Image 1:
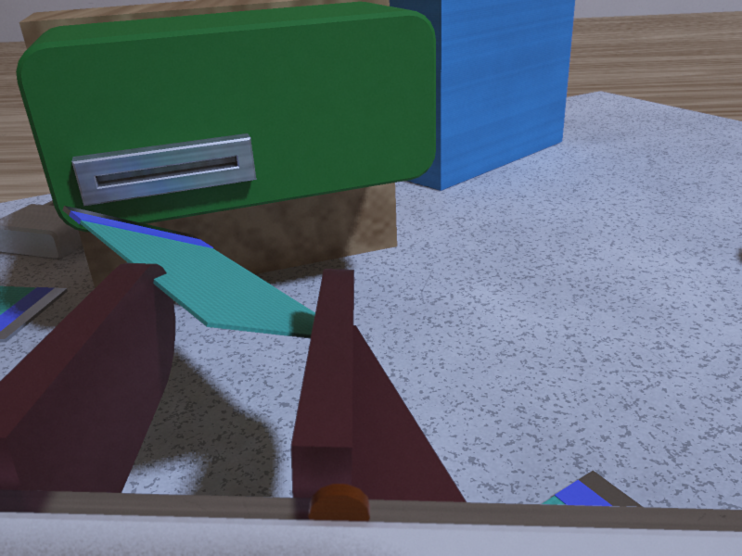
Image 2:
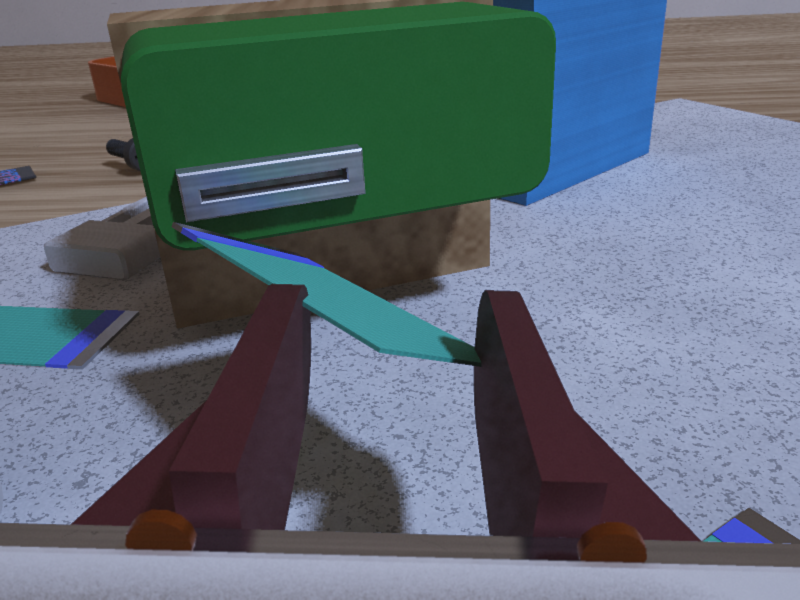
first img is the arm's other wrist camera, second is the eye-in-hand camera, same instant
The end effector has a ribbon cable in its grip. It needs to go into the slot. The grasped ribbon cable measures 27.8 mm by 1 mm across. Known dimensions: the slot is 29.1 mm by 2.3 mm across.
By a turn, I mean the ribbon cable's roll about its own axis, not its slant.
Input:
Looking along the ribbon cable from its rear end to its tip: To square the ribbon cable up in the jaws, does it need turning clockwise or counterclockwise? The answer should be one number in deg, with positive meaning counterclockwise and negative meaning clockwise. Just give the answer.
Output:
24
